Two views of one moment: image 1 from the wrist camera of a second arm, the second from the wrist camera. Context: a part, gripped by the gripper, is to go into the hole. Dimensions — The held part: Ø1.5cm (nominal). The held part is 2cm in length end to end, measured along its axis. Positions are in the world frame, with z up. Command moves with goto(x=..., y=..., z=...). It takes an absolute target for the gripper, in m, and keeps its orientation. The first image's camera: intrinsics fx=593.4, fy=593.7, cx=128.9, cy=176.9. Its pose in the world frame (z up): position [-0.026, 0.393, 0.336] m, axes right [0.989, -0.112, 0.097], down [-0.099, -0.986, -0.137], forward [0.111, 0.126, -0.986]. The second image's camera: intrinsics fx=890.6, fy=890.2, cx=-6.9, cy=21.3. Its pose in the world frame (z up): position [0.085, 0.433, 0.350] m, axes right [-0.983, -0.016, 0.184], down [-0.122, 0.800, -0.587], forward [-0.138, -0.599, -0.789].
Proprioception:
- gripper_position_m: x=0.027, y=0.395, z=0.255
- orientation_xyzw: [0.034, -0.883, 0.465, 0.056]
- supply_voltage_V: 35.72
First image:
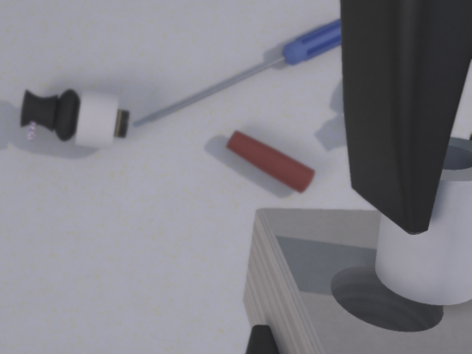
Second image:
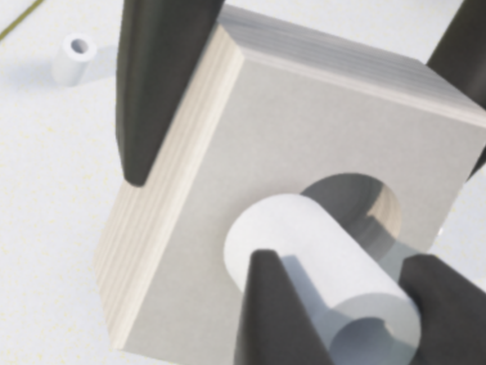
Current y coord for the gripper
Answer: 0.395
